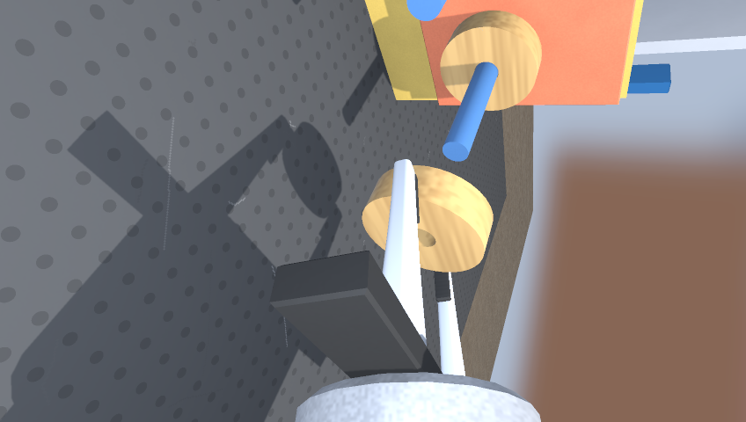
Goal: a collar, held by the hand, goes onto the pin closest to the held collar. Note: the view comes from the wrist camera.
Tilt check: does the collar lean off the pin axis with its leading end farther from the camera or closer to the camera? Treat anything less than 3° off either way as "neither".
neither
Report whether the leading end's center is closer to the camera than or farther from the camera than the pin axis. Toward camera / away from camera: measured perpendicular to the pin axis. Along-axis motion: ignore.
farther
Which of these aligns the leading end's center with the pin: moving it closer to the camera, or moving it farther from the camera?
closer
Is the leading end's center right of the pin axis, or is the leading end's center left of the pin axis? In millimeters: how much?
0.4 mm left
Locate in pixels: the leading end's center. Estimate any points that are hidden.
(432, 207)
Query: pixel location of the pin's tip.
(455, 151)
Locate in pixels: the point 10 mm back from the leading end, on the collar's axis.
(423, 231)
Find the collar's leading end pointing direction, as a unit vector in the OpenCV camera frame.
[0.36, -0.77, 0.52]
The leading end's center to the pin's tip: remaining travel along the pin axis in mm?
24.7 mm
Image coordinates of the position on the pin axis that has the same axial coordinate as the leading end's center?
(434, 204)
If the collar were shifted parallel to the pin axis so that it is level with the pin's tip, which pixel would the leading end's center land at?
(452, 155)
